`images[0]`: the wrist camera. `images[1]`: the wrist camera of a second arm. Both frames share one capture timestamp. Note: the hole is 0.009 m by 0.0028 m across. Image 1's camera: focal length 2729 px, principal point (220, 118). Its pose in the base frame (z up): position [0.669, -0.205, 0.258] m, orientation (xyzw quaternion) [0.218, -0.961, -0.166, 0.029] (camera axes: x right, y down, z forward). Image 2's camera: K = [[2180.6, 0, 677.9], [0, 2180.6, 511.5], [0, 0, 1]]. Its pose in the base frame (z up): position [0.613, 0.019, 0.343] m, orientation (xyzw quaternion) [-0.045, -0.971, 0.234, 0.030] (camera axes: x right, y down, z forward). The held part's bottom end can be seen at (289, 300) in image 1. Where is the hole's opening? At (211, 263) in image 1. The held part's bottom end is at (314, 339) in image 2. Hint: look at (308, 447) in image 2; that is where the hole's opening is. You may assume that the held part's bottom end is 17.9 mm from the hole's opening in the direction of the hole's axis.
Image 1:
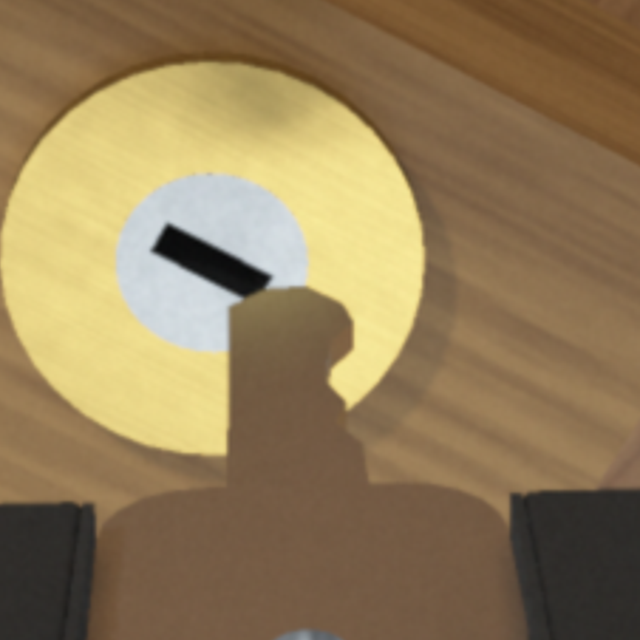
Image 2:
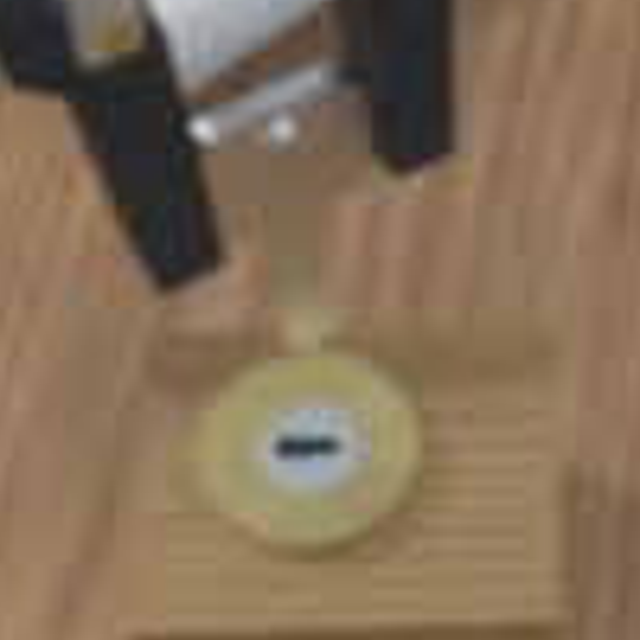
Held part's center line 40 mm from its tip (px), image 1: (304, 601)
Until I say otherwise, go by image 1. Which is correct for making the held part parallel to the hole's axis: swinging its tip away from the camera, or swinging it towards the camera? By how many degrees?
0°
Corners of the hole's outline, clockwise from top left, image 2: (276, 439), (340, 438), (340, 455), (276, 456)
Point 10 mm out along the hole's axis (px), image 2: (300, 412)
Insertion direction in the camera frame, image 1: [0.02, -0.33, 0.94]
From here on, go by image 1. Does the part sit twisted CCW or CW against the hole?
It sits twisted 30° CCW.
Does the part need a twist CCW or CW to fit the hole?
It needs a 30° twist CW.
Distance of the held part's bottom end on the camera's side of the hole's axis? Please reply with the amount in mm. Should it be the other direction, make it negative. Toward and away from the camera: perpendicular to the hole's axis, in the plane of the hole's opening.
4.8
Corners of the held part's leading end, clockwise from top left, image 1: (270, 287), (307, 286), (308, 313), (271, 314)
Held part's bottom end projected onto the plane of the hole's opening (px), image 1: (287, 203)
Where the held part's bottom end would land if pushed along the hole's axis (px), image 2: (328, 405)
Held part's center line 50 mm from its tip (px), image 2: (271, 109)
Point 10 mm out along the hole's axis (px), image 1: (209, 317)
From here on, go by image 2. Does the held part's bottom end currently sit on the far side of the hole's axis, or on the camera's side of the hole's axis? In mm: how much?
Far side, 6.1 mm
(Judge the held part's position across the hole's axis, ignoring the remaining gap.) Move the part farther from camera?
No
